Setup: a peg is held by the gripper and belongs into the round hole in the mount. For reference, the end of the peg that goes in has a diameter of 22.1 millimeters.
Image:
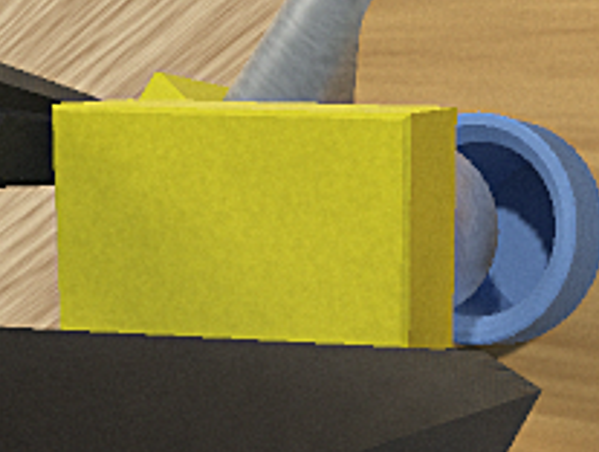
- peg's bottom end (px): (409, 227)
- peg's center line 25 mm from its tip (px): (333, 258)
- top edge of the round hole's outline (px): (477, 140)
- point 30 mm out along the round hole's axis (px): (332, 214)
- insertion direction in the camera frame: [0.54, 0.03, 0.84]
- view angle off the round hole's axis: 29 deg
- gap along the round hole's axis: 12 mm
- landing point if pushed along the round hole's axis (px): (457, 231)
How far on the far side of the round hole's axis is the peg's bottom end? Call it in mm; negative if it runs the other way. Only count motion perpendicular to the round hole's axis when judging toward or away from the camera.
1
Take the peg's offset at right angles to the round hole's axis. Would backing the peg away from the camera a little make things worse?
Yes
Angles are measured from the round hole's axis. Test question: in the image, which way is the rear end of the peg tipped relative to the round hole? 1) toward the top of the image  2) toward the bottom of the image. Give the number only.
2
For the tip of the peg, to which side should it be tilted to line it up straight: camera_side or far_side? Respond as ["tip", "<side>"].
["tip", "camera_side"]
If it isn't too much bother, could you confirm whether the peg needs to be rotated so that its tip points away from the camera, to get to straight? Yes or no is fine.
No
